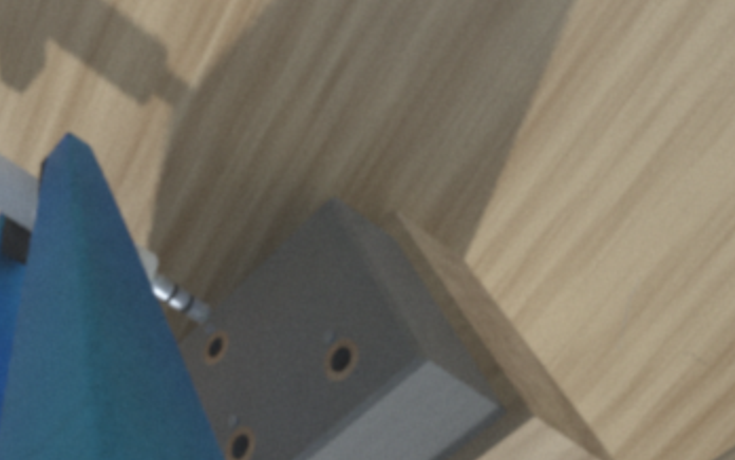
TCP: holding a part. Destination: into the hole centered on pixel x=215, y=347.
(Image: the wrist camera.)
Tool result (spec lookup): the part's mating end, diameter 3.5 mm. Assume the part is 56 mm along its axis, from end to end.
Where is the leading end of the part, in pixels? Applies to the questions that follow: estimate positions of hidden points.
(206, 315)
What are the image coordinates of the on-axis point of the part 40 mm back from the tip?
(14, 191)
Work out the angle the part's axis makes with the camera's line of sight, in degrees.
58.4 degrees
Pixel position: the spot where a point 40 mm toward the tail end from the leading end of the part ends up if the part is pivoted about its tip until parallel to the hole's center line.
(11, 193)
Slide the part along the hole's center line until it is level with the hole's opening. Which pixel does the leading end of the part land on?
(247, 341)
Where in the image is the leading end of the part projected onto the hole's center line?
(175, 322)
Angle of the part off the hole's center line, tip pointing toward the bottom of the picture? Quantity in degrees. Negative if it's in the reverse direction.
0.6
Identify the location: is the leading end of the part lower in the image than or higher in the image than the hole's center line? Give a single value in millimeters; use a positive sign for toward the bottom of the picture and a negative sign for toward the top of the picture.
-4
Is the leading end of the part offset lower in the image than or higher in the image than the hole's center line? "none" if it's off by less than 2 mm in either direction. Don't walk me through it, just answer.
higher
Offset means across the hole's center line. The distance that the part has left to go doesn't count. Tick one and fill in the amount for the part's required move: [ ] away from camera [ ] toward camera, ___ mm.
Away from camera, 8 mm
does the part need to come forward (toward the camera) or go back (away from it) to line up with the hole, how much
back, 8 mm
